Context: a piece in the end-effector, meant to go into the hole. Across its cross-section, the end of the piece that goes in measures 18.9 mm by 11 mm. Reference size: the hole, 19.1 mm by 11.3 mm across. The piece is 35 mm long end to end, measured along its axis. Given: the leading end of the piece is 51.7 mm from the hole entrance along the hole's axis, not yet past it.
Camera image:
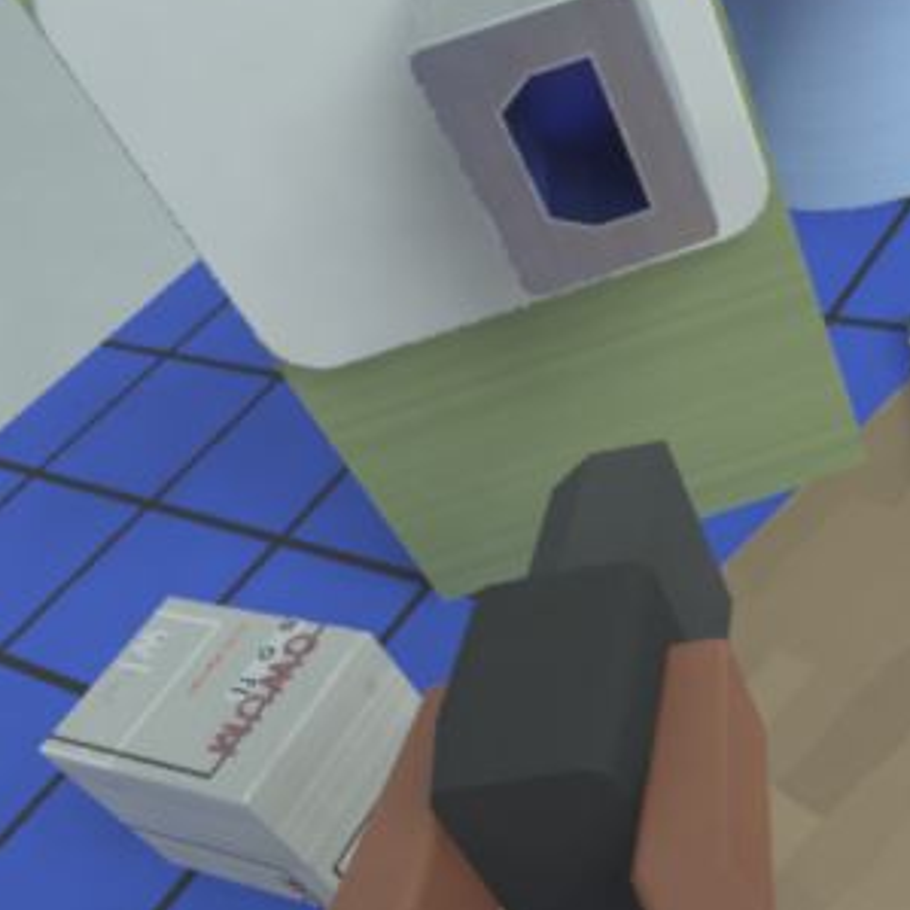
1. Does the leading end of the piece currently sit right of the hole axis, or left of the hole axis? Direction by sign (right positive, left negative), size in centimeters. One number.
0.2

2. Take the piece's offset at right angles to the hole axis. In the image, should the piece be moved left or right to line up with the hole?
Left

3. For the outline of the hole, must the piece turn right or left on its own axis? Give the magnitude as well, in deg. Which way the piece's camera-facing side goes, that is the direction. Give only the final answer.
1° left

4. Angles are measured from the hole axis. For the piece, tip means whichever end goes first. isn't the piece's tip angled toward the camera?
no

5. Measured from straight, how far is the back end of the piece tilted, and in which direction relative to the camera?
2°, toward the camera

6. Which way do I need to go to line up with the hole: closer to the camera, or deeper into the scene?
Closer to the camera.

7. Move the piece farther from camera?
No
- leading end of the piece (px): [640, 533]
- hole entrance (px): [574, 151]
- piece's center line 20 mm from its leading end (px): [605, 708]
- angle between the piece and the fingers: 0°
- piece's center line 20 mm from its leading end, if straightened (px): [662, 711]
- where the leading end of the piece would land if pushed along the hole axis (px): [603, 228]
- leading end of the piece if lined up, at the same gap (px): [604, 449]
